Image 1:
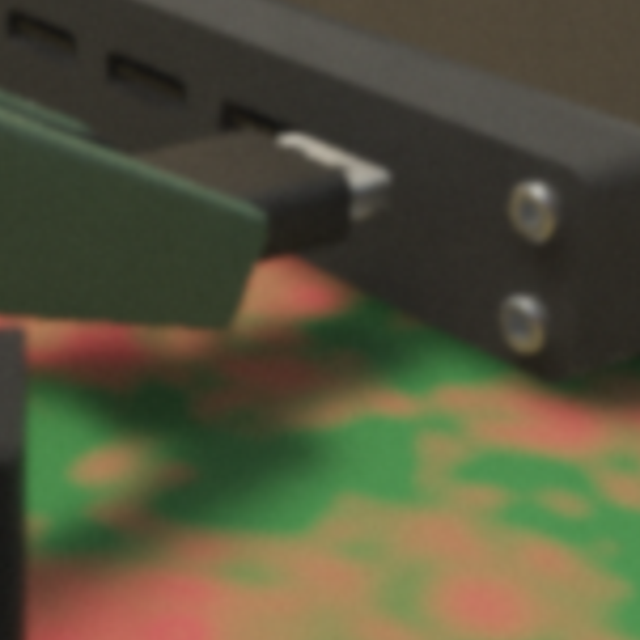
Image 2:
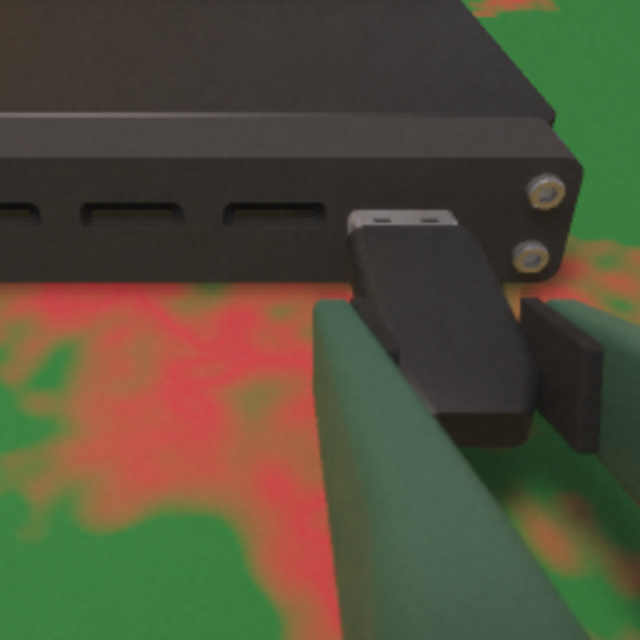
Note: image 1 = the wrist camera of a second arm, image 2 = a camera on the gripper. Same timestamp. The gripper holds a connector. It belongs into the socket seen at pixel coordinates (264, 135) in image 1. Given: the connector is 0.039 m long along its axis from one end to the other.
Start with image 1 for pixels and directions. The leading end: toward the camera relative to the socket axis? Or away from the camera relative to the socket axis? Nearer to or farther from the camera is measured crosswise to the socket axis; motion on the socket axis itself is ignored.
Toward
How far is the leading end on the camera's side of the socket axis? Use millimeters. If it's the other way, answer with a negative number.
17.0
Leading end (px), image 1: (340,172)
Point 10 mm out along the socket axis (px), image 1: (196,151)
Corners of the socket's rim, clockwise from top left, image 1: (220,95), (313,135), (310,177), (218,136)
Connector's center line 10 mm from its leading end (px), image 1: (269,190)
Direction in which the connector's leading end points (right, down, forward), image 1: [0.81, -0.13, 0.57]
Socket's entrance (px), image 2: (274,216)
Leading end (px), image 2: (399,222)
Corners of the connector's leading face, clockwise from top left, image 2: (348,209), (454,209), (450,234), (346,234)
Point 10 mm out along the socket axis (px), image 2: (279,254)
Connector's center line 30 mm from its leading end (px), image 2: (453,370)
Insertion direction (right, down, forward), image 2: [0.00, -0.48, 0.88]
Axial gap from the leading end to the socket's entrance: 5.4 mm
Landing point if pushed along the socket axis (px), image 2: (392,202)
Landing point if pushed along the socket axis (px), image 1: (376,162)
